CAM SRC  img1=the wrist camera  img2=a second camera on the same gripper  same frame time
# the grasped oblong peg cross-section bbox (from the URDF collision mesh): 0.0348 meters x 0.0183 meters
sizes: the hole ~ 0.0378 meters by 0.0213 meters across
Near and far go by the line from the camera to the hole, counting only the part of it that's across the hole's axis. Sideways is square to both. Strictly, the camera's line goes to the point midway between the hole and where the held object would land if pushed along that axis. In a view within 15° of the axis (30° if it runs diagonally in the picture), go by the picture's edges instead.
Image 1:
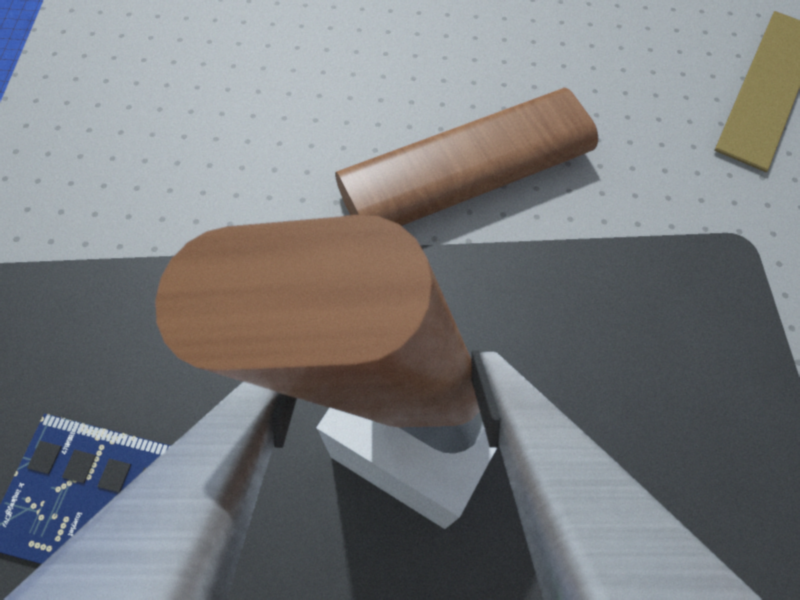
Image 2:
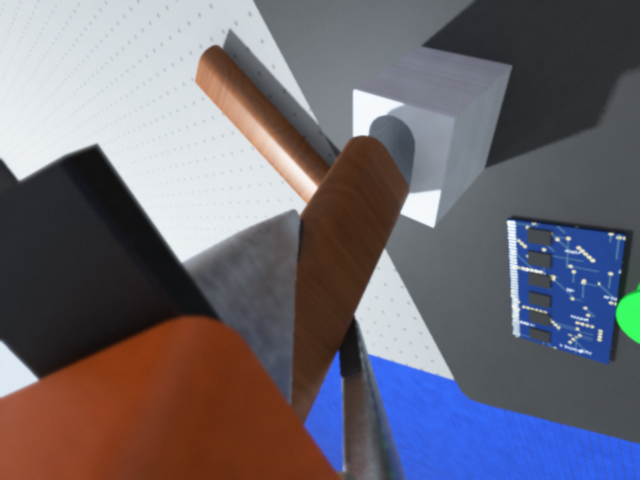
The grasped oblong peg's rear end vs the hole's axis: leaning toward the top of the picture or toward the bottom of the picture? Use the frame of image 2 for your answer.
down
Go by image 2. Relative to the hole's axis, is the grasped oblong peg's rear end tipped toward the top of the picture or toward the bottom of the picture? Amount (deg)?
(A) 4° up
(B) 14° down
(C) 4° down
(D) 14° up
B
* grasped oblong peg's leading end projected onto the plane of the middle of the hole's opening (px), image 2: (389, 161)
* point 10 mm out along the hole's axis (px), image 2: (376, 170)
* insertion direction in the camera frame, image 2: [0.62, -0.58, 0.53]
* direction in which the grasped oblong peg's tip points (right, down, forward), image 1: [0.18, 0.25, 0.95]
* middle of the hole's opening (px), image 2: (389, 158)
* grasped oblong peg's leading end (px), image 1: (425, 395)
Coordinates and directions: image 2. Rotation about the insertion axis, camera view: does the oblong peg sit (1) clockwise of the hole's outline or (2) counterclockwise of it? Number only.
2
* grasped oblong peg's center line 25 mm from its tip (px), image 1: (411, 385)
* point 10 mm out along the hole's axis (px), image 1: (428, 396)
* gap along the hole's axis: 9 mm
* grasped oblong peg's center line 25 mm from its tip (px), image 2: (354, 214)
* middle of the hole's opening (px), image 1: (426, 404)
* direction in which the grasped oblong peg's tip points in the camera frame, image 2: [0.41, -0.72, 0.56]
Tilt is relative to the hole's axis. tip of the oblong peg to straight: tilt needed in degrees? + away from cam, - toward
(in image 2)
-4°
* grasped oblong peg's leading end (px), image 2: (377, 171)
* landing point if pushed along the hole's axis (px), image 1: (423, 402)
